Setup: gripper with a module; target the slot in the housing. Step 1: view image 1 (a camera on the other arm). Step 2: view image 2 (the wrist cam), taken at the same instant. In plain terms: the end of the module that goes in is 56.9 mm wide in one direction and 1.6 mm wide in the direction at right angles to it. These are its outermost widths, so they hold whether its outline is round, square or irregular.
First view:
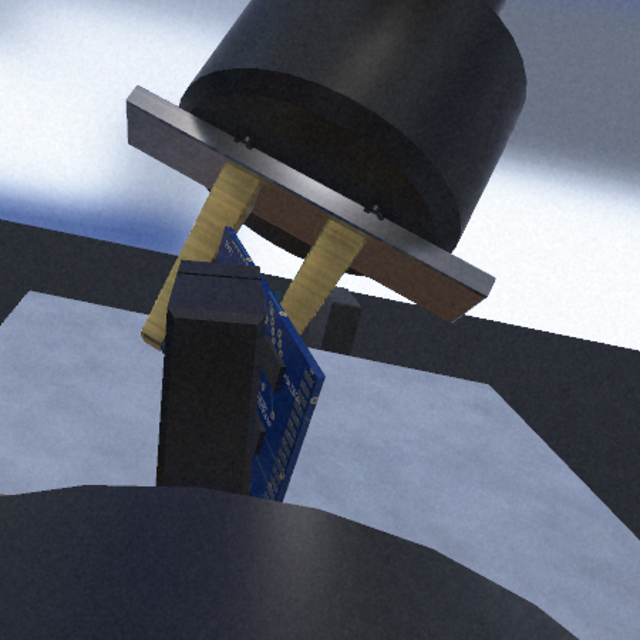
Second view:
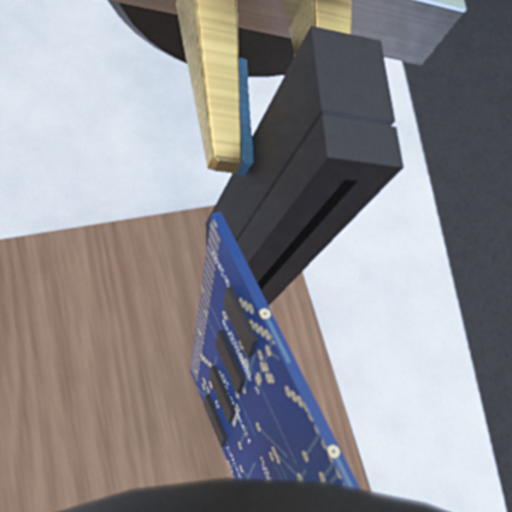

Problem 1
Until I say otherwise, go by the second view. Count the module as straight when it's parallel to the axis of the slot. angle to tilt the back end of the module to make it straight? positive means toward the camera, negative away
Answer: -7.6°
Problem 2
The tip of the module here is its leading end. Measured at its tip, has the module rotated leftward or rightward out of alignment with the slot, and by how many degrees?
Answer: Leftward, 20.2°
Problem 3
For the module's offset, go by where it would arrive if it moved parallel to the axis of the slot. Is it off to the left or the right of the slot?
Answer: left
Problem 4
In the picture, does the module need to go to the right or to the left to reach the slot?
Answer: It needs to go to the right.
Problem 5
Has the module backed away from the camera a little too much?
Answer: Yes
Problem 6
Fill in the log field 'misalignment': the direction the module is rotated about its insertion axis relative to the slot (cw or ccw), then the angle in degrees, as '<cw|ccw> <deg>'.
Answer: ccw 7.0
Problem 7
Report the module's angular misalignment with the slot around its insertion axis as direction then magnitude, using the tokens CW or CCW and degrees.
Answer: CCW 7.0
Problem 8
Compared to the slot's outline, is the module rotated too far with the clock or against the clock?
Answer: against
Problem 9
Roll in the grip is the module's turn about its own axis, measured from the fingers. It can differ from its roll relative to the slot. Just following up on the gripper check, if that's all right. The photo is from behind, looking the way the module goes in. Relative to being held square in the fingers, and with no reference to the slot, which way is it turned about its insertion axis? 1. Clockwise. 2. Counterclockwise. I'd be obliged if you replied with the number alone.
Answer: 1
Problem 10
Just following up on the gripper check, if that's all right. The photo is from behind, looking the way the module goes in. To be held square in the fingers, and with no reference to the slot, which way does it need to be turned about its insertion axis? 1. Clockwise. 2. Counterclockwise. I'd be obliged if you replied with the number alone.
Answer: 2
